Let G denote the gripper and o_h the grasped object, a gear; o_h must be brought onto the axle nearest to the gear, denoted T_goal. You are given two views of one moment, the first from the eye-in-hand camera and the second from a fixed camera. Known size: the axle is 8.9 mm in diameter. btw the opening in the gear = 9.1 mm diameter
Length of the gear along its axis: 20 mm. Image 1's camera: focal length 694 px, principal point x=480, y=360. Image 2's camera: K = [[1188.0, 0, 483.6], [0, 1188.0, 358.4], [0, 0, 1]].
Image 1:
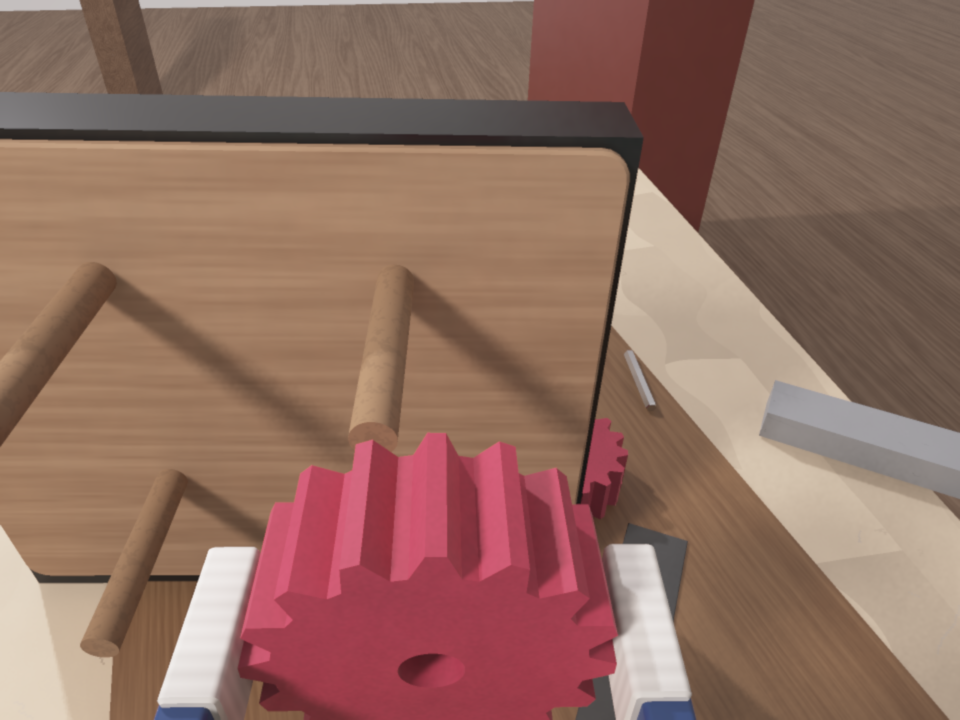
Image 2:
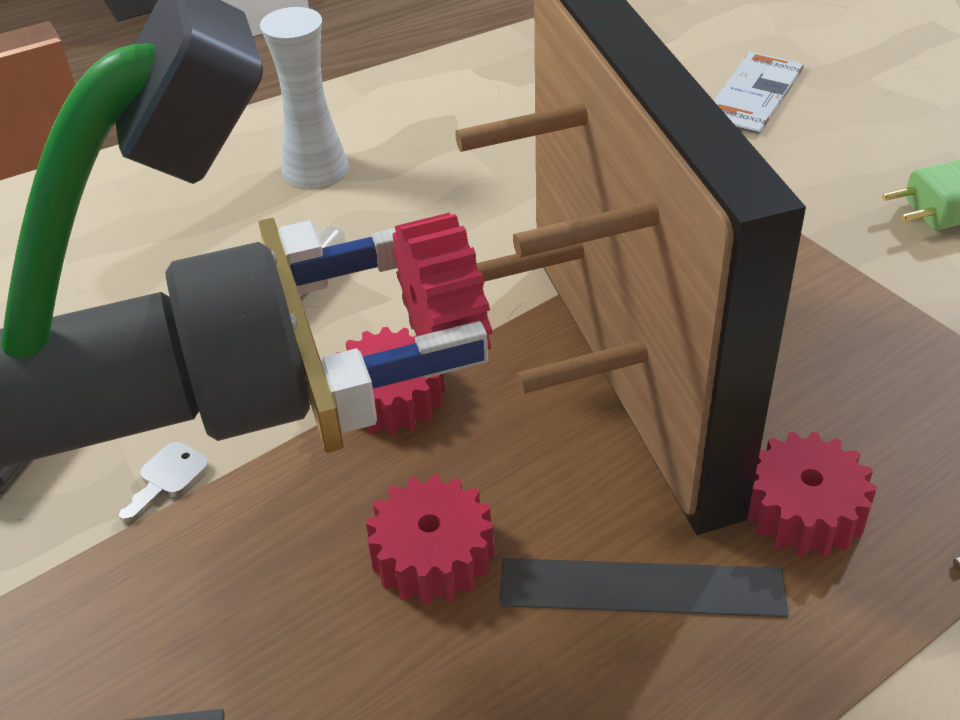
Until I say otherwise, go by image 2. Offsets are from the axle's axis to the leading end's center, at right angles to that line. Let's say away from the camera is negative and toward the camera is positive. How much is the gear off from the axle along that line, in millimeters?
+8 mm
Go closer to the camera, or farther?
Farther.
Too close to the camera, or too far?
Too close.
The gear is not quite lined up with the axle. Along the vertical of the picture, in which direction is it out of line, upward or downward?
Downward
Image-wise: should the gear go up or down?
Up
